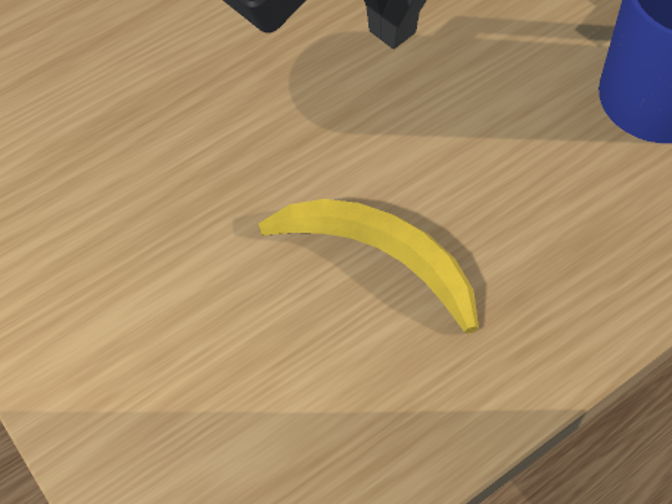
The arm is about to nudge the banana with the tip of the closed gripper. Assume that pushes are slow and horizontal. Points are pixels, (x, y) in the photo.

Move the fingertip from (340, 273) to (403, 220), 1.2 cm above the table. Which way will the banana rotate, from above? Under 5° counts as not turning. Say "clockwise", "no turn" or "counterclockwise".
clockwise
